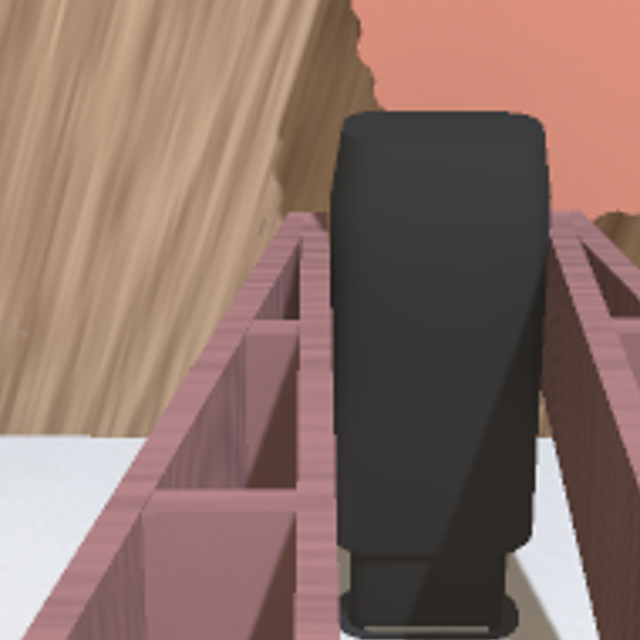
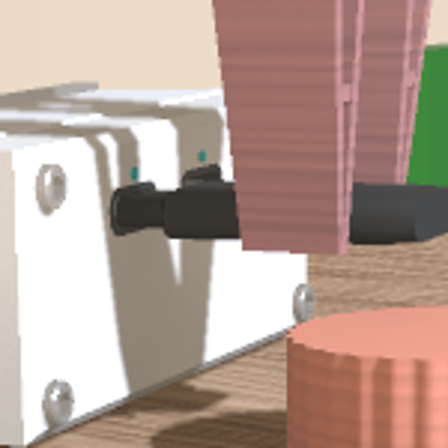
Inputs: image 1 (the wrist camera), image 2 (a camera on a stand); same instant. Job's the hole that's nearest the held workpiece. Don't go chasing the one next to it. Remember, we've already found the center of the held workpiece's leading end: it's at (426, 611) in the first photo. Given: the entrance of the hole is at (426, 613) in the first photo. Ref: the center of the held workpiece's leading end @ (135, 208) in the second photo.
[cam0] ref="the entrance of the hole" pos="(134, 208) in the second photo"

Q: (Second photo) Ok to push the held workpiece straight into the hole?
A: Yes. It's lined up and straight, so slide it straight in.
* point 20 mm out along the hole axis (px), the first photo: (433, 416)
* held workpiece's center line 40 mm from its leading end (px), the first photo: (440, 200)
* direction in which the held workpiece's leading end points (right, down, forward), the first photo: [-0.01, 0.95, 0.31]
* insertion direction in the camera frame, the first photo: [-0.01, 0.95, 0.31]
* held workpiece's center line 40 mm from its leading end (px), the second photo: (389, 213)
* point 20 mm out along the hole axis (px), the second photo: (257, 211)
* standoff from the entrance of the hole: 0.2 mm
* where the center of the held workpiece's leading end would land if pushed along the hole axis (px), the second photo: (134, 208)
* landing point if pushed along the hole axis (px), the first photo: (426, 613)
